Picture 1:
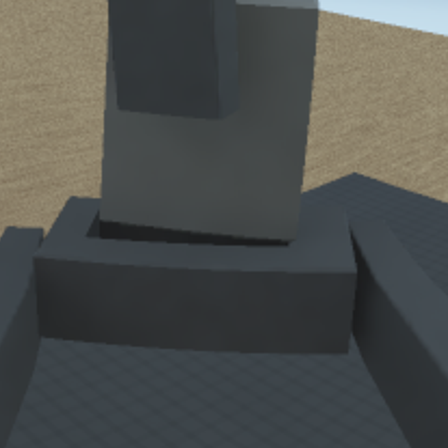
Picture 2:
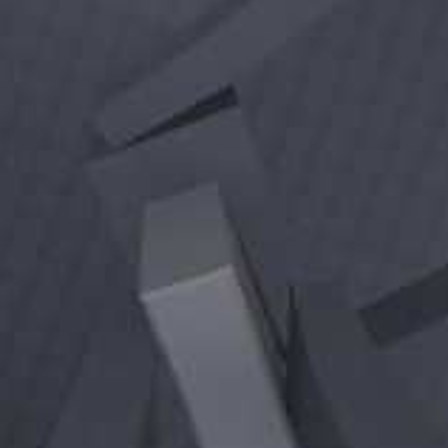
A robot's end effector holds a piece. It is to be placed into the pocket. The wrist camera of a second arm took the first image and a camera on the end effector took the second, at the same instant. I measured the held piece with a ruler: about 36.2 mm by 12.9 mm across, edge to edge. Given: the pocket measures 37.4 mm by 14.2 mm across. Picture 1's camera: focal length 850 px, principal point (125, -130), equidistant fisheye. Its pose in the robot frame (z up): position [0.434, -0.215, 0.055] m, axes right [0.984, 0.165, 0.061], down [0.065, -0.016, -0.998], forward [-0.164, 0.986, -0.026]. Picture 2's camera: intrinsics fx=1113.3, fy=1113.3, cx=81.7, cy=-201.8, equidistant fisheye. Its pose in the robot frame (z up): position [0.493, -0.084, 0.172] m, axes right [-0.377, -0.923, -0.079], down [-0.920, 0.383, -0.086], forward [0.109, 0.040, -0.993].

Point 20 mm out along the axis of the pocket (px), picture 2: (225, 339)

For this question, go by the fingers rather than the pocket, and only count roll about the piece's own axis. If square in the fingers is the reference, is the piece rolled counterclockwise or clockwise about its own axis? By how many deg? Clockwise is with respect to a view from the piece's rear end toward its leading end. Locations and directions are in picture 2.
19° counterclockwise
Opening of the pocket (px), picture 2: (217, 290)
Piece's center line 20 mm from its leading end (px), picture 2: (219, 326)
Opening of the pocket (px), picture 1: (189, 227)

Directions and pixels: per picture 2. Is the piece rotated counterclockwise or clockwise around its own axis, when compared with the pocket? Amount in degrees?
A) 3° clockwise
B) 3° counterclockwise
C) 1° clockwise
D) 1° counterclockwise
A
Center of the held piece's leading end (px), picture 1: (200, 221)
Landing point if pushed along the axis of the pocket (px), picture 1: (200, 228)

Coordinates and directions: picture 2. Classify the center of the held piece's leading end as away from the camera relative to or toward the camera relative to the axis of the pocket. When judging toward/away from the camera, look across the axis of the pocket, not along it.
Toward
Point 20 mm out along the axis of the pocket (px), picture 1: (191, 131)
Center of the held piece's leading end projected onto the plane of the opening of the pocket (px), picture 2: (212, 280)
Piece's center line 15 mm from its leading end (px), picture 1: (206, 149)
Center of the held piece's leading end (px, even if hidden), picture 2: (213, 283)

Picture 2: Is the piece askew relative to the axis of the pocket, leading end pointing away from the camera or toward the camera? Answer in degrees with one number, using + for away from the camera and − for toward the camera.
3
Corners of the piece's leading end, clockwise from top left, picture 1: (118, 200), (292, 217), (290, 242), (105, 222)
